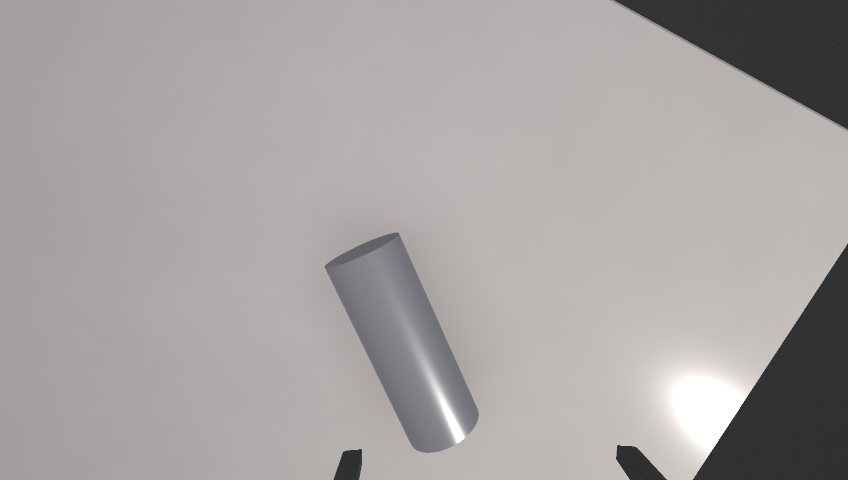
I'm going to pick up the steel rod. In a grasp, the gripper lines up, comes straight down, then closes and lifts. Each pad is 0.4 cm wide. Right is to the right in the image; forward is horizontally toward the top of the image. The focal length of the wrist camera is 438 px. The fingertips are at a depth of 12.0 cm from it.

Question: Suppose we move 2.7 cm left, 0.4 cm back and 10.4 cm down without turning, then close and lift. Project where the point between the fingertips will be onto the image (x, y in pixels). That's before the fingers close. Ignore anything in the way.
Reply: (402, 326)

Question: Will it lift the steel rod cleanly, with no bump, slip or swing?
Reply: No

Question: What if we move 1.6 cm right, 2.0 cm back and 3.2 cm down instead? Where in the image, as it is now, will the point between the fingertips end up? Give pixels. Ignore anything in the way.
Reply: (517, 443)
